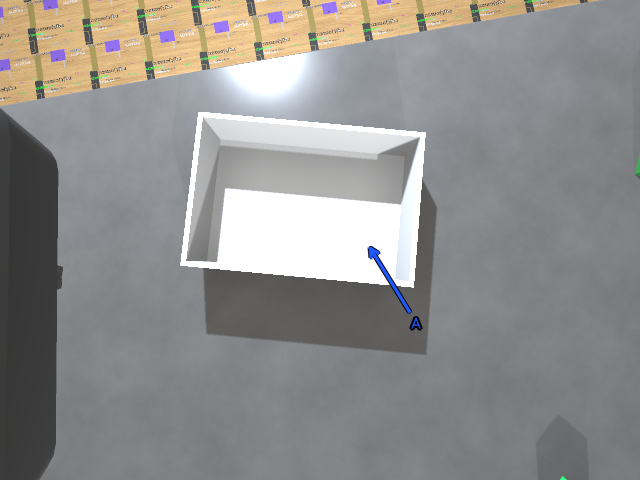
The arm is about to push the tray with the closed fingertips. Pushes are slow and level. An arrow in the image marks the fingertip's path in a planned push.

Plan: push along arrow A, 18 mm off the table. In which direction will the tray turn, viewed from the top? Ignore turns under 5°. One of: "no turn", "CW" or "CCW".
CCW
